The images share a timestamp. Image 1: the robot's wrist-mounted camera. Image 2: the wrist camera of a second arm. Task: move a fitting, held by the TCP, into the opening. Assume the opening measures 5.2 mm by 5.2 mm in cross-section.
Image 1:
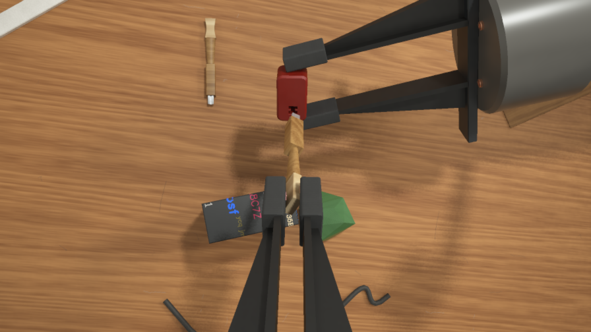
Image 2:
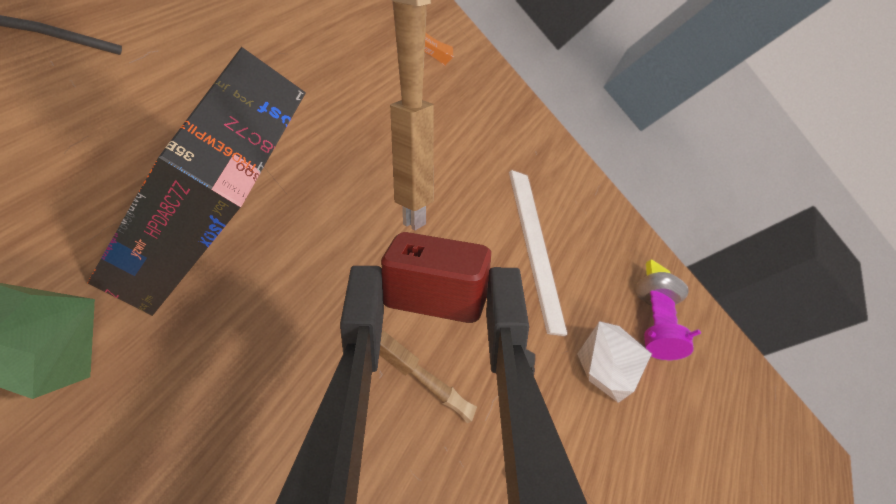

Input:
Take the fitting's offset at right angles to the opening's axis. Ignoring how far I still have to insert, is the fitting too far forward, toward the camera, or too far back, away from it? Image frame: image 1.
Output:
It's too far forward.

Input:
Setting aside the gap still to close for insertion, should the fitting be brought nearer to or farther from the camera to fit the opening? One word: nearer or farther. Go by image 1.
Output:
farther

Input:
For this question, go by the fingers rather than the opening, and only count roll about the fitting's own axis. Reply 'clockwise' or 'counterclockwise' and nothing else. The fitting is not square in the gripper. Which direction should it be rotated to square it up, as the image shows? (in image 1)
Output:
counterclockwise

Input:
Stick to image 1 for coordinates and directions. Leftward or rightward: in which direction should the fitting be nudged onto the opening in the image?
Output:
Leftward

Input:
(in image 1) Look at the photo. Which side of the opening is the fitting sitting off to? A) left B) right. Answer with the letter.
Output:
B

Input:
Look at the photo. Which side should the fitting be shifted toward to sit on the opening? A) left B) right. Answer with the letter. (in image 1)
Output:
A

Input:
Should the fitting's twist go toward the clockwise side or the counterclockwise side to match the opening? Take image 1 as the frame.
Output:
counterclockwise

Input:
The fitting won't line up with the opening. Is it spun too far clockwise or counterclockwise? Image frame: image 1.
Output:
It's spun 27° too far clockwise.
